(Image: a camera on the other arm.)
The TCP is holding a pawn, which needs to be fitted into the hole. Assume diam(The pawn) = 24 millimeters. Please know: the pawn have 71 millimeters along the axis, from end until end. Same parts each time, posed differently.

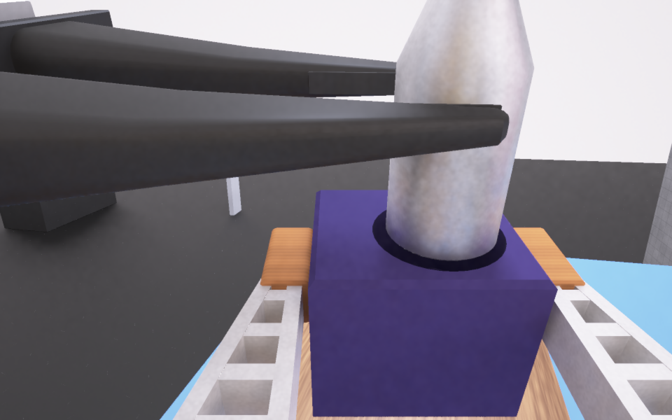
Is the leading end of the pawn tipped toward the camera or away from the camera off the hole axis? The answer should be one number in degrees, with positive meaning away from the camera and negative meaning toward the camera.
0
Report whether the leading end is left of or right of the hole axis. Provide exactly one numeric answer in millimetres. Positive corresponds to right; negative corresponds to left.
0.4
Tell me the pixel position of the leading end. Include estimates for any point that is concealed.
x=439, y=230

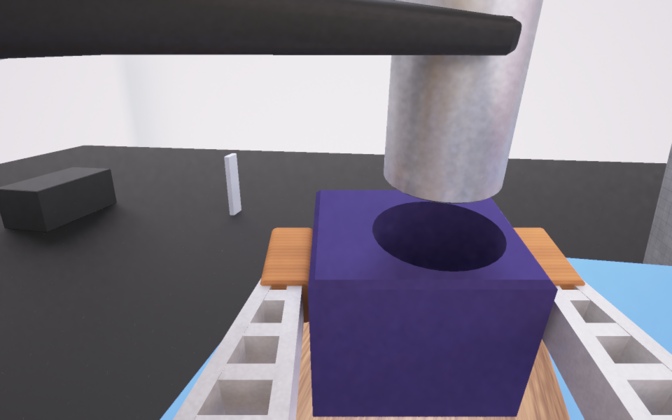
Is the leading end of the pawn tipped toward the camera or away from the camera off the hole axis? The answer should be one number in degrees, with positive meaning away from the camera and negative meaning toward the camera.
1
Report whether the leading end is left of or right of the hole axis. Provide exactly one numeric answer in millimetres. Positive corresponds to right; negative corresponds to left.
-0.8
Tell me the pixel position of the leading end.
x=441, y=177

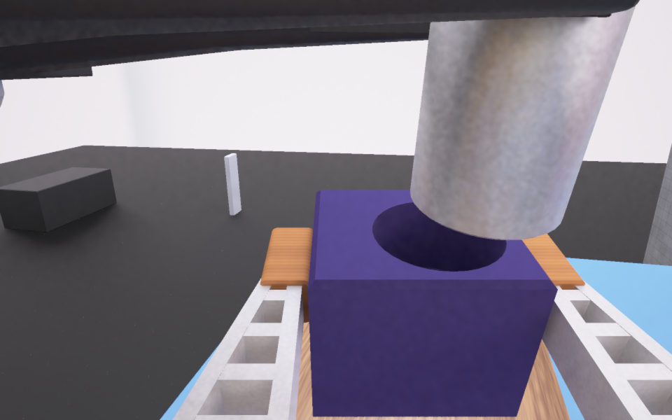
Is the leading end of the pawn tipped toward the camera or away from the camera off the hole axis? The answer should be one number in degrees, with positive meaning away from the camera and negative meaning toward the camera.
1
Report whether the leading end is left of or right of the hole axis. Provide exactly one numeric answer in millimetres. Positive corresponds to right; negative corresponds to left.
7.3
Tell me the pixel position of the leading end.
x=482, y=200

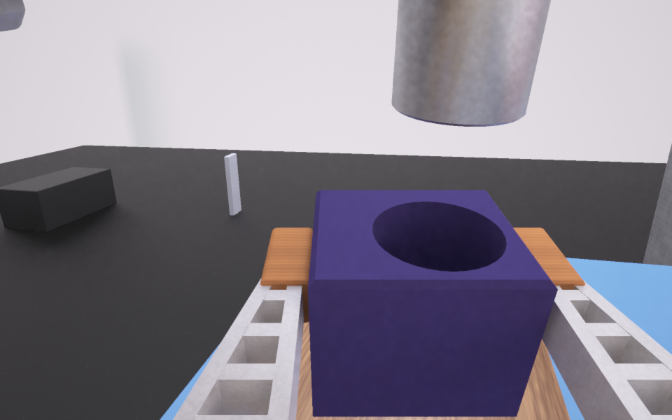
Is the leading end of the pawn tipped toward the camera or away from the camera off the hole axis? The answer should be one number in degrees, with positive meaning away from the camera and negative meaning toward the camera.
0
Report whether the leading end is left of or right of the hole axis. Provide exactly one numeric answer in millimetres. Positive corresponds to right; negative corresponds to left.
0.3
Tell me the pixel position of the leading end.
x=456, y=107

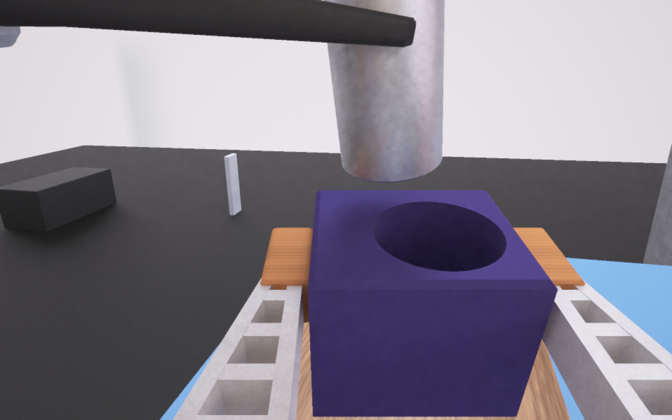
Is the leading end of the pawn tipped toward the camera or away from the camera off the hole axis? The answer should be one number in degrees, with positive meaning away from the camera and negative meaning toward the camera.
4
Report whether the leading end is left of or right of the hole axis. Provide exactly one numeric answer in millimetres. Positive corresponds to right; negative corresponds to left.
-12.2
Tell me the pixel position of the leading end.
x=391, y=159

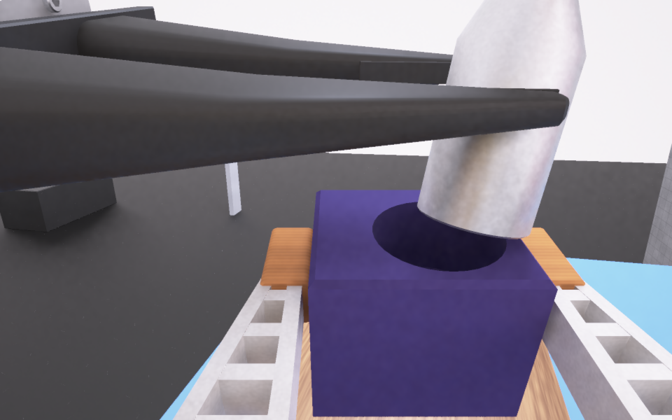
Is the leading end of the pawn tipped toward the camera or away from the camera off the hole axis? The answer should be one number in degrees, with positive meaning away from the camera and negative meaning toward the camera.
-16
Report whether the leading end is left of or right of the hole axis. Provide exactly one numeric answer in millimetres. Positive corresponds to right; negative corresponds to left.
6.6
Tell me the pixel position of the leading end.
x=471, y=219

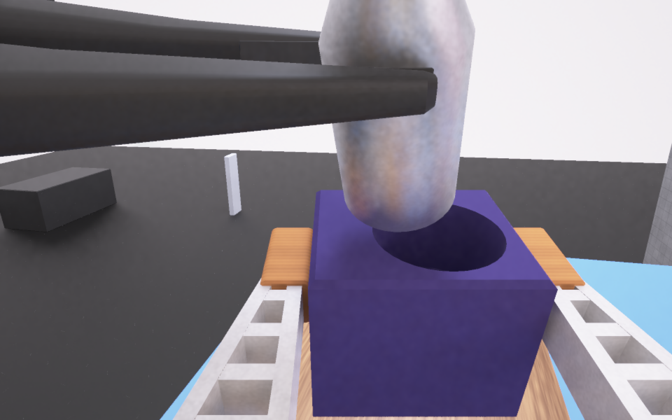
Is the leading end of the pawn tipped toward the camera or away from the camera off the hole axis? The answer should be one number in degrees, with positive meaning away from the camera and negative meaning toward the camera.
21
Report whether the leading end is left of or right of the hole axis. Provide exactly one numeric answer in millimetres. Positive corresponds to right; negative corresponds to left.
-9.4
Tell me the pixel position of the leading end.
x=398, y=190

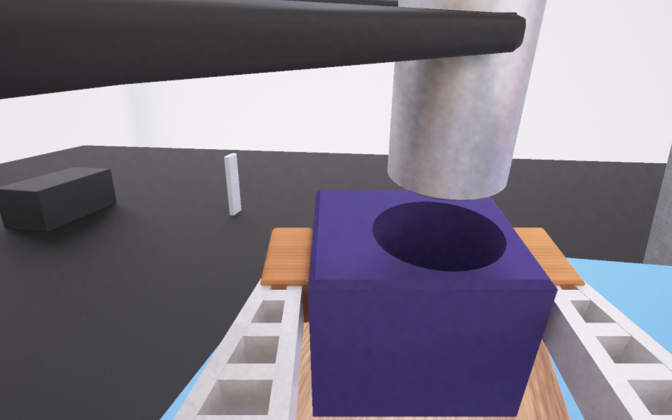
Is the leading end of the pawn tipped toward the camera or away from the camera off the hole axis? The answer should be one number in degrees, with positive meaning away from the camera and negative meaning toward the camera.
0
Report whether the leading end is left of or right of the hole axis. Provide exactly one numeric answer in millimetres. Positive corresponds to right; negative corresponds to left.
0.0
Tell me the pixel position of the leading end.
x=445, y=175
